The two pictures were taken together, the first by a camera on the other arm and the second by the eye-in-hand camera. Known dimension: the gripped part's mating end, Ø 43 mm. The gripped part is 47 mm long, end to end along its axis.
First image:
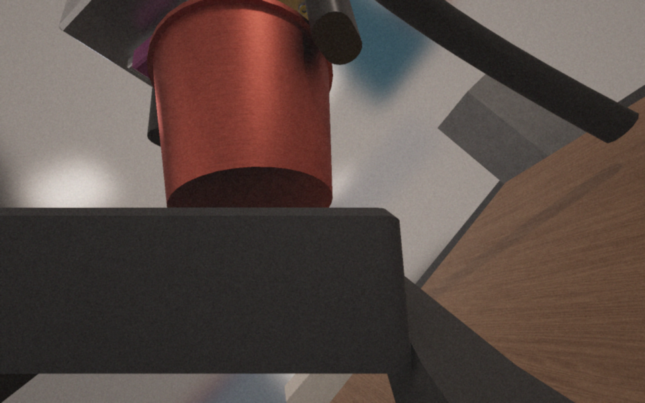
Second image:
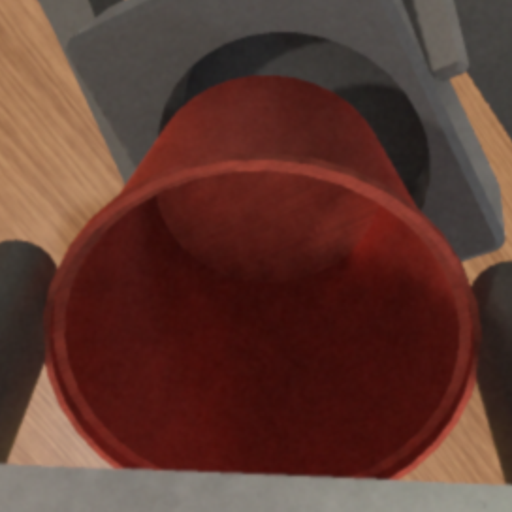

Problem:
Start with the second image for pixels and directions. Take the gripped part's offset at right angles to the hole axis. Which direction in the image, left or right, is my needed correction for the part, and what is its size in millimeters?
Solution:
Right, 2.4 mm
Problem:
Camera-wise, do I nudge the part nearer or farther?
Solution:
farther
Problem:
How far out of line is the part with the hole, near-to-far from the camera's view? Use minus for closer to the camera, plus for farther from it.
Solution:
-0.8 mm
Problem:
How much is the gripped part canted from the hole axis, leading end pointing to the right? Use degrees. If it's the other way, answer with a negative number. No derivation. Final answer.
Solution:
-9.3
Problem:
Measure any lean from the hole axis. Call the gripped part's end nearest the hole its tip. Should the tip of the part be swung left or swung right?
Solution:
It should be swung right.
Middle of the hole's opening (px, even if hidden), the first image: (249, 254)
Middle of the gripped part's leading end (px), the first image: (254, 208)
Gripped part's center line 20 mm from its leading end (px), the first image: (251, 148)
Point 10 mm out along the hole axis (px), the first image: (252, 218)
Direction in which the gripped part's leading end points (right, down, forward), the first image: [0.15, 0.90, -0.41]
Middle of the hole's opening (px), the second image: (290, 163)
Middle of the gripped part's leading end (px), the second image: (268, 184)
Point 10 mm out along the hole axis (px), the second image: (281, 187)
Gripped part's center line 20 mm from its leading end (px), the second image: (265, 244)
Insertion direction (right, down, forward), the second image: [0.19, -0.38, 0.91]
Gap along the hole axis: 12.0 mm
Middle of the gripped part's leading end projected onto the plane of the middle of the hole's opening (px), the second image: (280, 155)
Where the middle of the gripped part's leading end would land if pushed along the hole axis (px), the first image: (251, 252)
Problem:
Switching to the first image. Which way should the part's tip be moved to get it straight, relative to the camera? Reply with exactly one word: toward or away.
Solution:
away
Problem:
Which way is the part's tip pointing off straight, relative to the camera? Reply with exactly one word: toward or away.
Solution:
toward
